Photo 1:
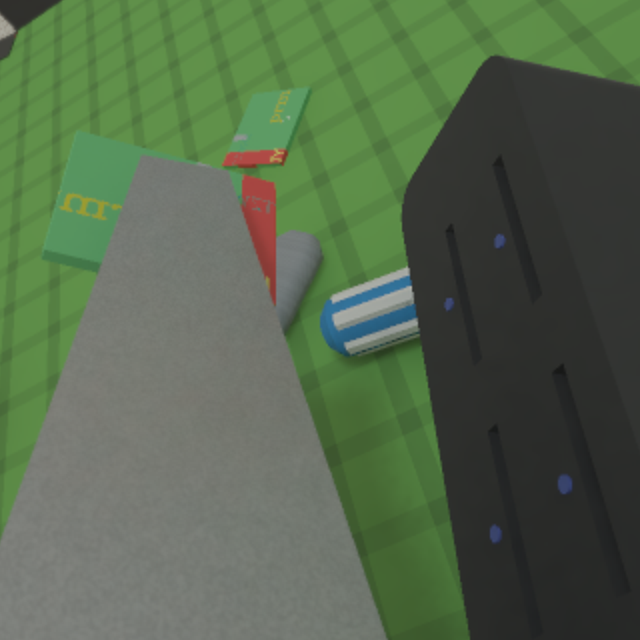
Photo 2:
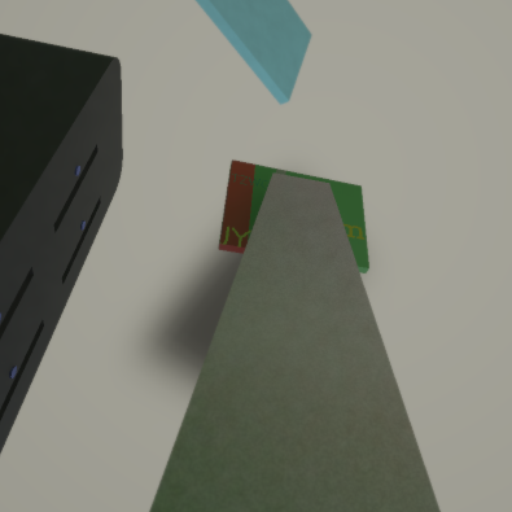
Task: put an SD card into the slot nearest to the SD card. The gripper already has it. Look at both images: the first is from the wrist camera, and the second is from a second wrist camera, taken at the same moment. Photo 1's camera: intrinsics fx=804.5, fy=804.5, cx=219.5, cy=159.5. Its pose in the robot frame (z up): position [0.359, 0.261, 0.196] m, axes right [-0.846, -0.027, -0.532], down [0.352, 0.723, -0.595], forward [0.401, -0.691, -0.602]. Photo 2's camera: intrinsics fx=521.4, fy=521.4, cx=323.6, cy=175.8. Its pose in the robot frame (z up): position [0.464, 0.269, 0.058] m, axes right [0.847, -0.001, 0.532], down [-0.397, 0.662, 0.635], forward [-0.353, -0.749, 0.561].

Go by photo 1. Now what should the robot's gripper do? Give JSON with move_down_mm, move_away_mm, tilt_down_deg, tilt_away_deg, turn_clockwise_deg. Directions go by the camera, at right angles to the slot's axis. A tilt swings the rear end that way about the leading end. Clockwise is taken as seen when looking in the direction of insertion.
{"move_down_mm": 2.0, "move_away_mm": -1.5, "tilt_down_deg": 4, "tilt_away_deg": 1, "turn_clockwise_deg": 4}

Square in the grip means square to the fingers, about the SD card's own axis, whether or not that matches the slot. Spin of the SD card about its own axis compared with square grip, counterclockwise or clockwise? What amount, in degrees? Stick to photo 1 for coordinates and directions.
Counterclockwise, 1°
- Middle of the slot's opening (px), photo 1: [462, 289]
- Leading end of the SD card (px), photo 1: [273, 244]
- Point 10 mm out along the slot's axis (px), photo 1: [400, 279]
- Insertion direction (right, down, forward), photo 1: [0.97, 0.18, 0.15]
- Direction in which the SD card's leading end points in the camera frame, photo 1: [0.95, 0.26, 0.17]
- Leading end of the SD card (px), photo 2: [225, 201]
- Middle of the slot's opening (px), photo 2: [77, 185]
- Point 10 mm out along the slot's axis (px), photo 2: [128, 193]
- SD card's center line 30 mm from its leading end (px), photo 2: [355, 225]
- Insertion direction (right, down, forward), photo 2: [-0.97, -0.18, -0.15]
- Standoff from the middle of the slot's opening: 29.6 mm
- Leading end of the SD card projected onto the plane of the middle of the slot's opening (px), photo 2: [82, 177]
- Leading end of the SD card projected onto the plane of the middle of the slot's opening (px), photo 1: [459, 275]

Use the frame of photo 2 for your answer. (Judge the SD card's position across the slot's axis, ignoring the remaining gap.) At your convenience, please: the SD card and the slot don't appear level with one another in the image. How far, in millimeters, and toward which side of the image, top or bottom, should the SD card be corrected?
Toward the bottom, 1.7 mm

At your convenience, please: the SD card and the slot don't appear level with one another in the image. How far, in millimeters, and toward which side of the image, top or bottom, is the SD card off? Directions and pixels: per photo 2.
Toward the top, 1.7 mm

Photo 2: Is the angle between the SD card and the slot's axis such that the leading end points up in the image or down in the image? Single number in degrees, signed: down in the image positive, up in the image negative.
-1
